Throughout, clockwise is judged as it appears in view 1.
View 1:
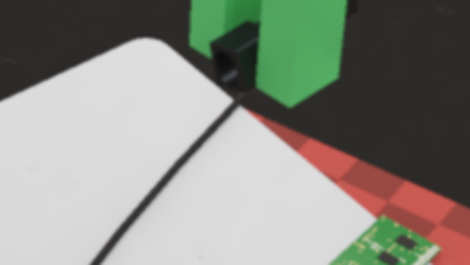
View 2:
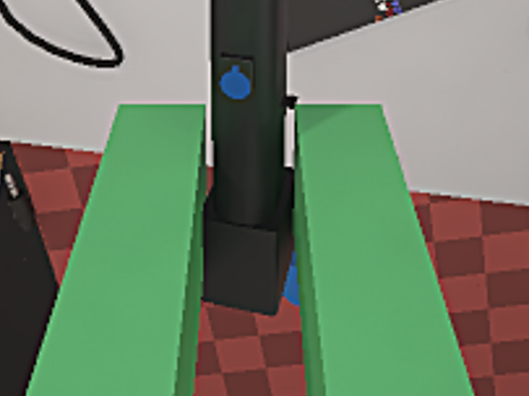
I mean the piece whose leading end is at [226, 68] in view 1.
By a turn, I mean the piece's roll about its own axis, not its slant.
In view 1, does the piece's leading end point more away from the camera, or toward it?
Toward
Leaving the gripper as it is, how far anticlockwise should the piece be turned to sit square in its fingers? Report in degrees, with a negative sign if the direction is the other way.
-14
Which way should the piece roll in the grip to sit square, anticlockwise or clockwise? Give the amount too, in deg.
Clockwise, 14°
